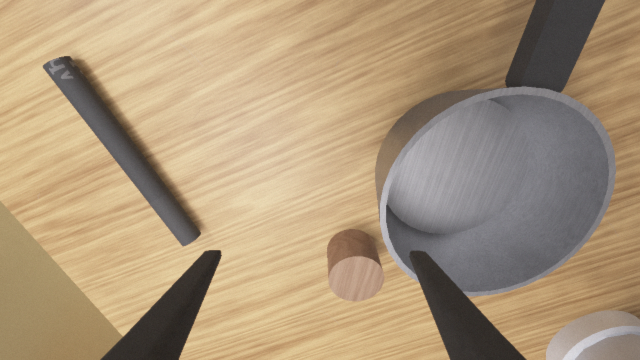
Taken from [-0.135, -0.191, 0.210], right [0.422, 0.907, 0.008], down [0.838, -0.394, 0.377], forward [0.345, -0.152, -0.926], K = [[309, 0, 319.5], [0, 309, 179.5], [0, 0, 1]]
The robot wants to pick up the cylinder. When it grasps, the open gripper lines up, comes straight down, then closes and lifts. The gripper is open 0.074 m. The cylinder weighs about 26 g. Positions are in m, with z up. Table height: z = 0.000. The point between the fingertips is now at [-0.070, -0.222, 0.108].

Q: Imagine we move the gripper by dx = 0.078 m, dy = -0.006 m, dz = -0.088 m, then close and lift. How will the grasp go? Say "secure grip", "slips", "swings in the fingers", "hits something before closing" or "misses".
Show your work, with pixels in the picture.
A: Open fingertips: [303, 264] and [402, 265]
Their height above the table: 0.020 m
Way in: clear.
The fingers overlap it by 0.016 m from their tips.
Width at the pads: 0.038 m
Once gripped, the pads press on it head-on.
Weight: about 26 g
Center of mass: [353, 263], 0.001 m horizontally from the middle of where it's gripped
The pads can hold that.
Answer: secure grip

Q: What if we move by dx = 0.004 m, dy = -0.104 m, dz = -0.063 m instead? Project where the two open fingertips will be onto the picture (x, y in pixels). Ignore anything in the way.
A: [113, 256] and [230, 257]

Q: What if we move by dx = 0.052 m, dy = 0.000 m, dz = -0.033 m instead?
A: [289, 289] and [423, 289]

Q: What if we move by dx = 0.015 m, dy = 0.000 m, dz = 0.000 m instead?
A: [241, 281] and [421, 282]

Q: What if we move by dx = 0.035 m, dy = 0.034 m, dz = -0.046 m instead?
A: [331, 229] and [465, 230]

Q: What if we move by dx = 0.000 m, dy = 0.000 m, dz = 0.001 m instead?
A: [221, 254] and [409, 255]
